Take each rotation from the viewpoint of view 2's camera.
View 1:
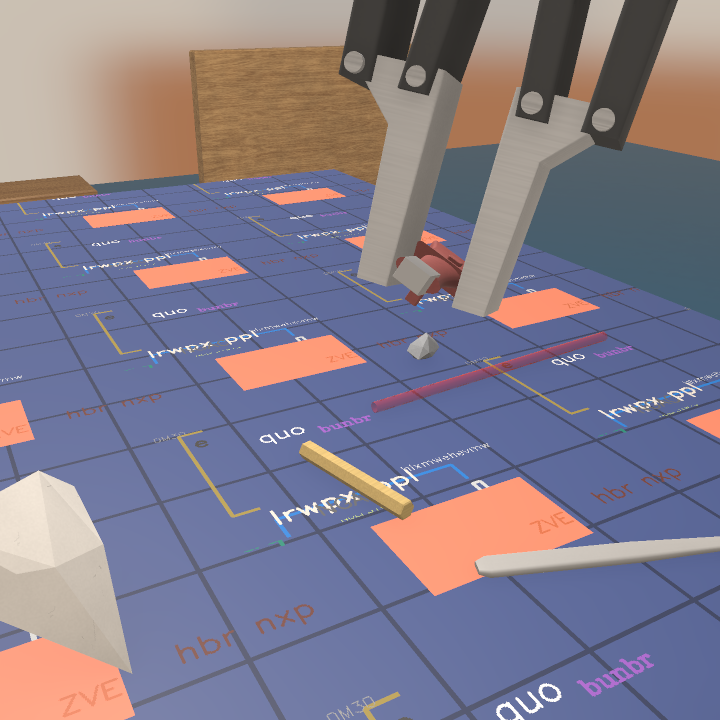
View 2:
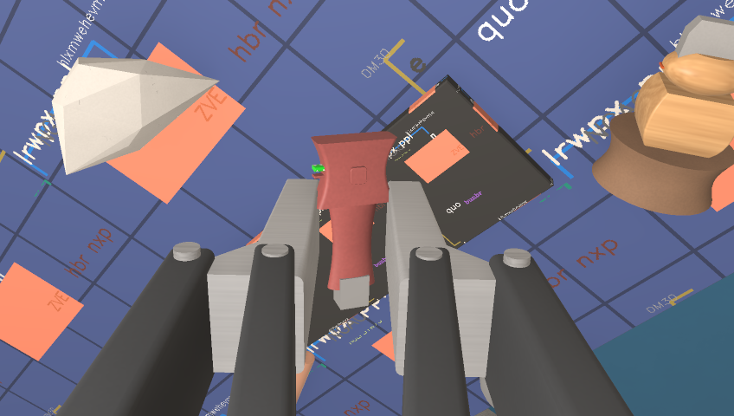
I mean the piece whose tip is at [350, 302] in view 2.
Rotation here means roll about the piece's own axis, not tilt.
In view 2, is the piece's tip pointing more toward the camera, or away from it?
away

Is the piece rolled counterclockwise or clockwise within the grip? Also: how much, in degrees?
counterclockwise, 20 deg
